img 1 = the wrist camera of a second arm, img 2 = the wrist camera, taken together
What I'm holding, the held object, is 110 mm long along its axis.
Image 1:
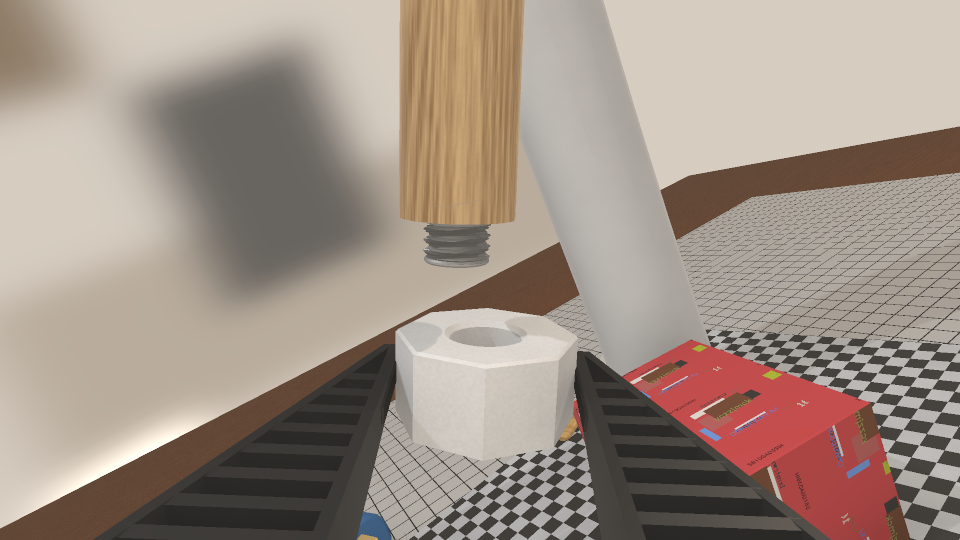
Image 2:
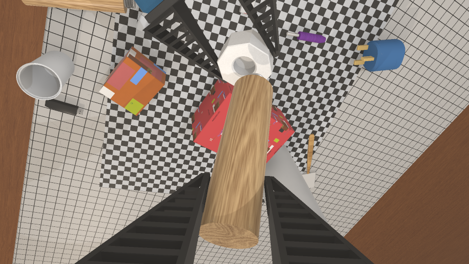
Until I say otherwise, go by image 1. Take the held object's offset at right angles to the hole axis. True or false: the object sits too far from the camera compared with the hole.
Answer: True
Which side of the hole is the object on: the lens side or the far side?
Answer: the far side
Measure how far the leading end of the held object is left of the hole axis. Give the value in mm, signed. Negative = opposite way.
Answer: 7.3
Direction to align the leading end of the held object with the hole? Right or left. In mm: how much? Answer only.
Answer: Right, 7.3 mm
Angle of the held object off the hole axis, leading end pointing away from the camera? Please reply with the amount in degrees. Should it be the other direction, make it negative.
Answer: 0
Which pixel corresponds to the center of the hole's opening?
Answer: (485, 332)
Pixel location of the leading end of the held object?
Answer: (456, 261)
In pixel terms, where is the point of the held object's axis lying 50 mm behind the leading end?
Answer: (461, 38)
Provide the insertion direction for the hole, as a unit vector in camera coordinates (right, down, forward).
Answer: [-0.03, 0.98, 0.19]
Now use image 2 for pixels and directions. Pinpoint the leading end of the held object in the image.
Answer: (254, 81)
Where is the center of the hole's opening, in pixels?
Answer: (244, 67)
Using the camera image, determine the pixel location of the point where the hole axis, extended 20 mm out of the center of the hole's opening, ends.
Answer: (240, 83)
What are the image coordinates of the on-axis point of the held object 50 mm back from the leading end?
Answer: (245, 133)
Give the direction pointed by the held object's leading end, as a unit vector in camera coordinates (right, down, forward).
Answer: [0.16, -0.72, 0.67]
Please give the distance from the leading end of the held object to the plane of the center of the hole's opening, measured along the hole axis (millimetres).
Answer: 15.2 mm
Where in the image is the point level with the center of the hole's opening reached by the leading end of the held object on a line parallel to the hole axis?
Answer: (257, 69)
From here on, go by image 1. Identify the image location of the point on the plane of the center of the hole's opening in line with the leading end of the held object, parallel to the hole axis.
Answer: (455, 323)
